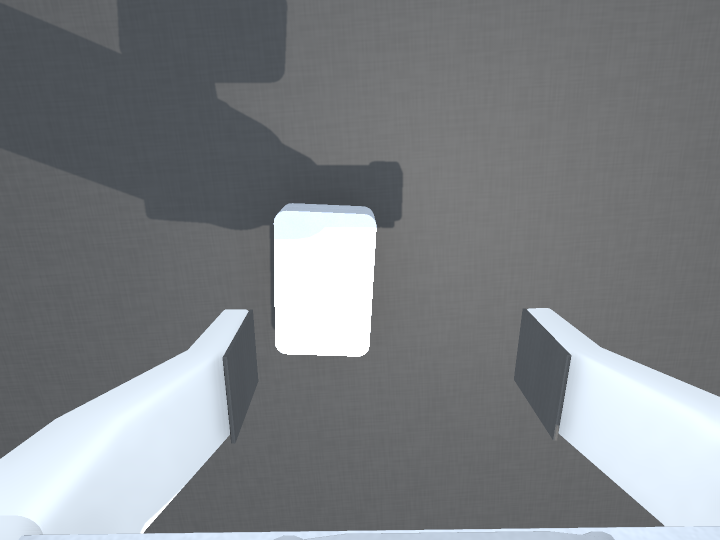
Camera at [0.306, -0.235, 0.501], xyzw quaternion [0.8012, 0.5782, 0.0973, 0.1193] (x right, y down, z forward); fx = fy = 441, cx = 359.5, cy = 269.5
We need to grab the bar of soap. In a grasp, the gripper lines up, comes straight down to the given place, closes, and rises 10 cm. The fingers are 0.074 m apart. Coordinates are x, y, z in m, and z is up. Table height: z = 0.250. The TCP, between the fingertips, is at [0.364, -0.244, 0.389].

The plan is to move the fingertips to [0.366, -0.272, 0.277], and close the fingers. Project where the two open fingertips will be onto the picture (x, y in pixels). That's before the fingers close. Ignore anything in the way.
[250, 264] and [390, 264]

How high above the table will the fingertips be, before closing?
0.027 m

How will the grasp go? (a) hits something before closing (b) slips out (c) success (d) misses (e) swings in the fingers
d
